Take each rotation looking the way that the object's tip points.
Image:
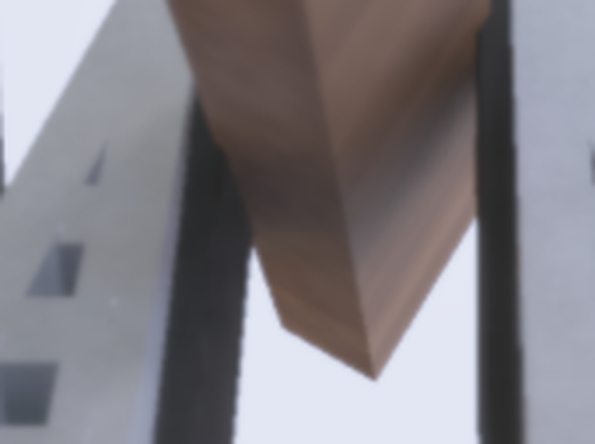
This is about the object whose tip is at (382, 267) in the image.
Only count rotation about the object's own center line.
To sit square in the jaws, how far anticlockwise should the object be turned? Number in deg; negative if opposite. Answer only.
30

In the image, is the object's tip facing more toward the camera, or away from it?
Away
